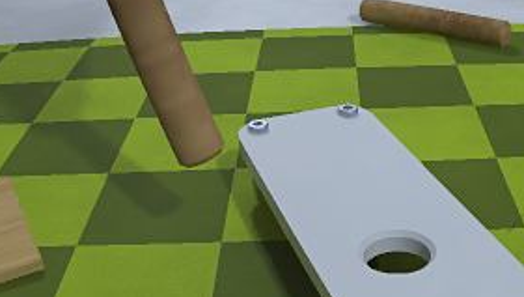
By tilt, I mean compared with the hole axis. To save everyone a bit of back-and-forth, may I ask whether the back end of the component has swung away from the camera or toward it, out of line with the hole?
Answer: Away

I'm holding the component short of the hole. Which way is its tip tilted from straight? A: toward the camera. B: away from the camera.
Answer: A

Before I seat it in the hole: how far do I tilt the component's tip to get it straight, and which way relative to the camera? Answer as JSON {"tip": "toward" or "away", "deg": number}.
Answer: {"tip": "away", "deg": 10}

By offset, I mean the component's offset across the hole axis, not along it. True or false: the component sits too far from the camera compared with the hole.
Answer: True

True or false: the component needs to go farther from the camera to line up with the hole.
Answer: False

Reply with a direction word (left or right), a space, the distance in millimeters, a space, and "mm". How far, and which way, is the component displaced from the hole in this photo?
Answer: left 35.3 mm

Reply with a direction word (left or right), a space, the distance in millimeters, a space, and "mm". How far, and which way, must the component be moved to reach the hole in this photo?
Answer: right 35.3 mm

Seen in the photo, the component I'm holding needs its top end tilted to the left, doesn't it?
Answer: No

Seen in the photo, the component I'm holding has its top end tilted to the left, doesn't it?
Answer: Yes

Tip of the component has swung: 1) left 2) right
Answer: 2
